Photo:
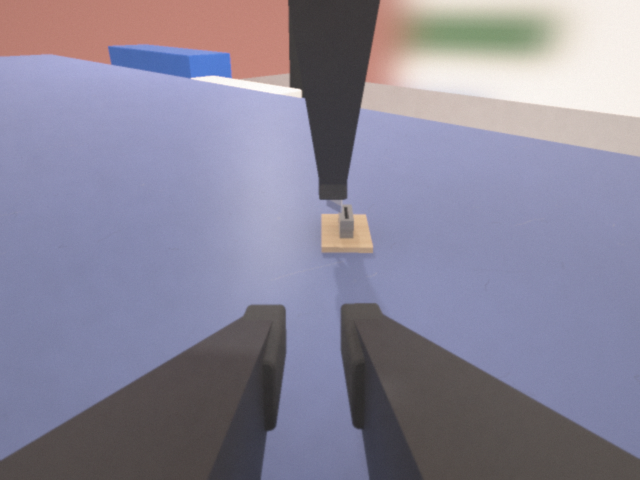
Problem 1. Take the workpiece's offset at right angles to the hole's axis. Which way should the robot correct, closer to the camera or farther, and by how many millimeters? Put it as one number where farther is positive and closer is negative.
+2 mm
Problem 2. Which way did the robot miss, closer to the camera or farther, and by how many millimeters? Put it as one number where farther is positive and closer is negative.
-2 mm
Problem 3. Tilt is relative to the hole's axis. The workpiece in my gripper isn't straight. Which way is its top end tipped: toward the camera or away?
Away from the camera.
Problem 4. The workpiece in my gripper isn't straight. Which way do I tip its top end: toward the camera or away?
Toward the camera.
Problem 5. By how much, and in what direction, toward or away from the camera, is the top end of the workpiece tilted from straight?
7.0° away from the camera
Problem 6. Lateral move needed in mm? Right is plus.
7 mm
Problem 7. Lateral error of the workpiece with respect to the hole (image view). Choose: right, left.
Left
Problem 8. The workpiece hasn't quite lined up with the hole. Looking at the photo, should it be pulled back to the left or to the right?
It should be pulled back to the right.
